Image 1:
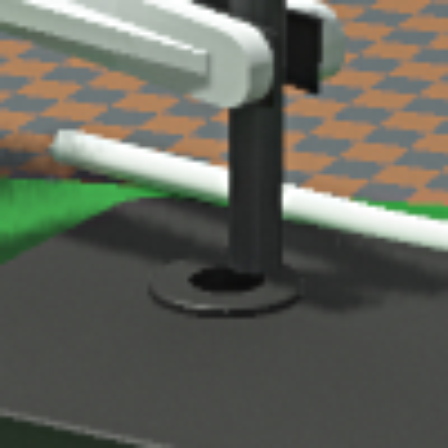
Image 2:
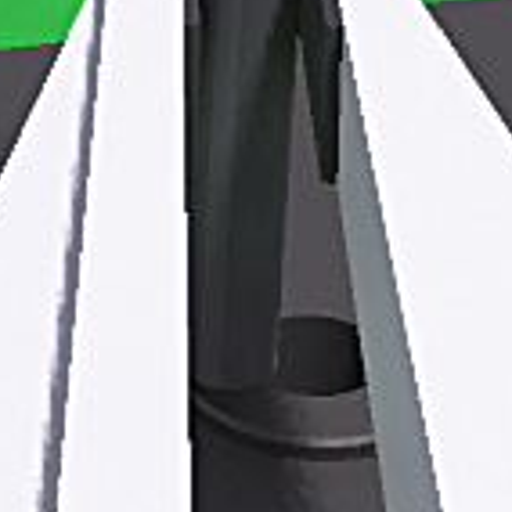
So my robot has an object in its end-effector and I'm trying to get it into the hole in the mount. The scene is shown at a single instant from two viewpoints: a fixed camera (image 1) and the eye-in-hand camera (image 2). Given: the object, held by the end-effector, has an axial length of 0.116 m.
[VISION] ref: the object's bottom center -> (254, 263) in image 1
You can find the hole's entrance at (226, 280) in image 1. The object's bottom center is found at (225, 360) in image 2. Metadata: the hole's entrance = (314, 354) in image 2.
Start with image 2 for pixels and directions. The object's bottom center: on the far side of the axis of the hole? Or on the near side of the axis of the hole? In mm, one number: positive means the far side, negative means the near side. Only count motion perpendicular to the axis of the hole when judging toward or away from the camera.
-2
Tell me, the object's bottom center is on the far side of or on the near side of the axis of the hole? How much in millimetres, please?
2 mm to the near side
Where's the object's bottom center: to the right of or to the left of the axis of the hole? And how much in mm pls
7 mm left
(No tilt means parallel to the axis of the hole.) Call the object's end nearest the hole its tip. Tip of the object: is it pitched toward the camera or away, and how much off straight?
Toward, 1.9°
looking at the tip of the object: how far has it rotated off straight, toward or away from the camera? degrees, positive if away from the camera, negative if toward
-1.9°
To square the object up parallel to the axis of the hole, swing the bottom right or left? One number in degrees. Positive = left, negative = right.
-1.9
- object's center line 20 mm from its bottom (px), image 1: (256, 133)
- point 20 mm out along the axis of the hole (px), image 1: (229, 146)
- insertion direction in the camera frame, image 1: [-0.04, 0.98, 0.20]
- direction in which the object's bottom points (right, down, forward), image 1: [-0.04, 0.97, 0.25]
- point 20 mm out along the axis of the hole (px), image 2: (321, 128)
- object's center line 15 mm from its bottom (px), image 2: (235, 187)
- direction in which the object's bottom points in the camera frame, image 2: [-0.04, 0.95, 0.30]
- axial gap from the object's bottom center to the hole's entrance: 0 mm
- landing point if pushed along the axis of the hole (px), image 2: (225, 364)
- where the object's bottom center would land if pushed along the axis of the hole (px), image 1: (254, 265)
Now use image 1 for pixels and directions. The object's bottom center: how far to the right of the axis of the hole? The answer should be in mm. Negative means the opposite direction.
4
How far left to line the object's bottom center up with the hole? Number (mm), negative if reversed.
4
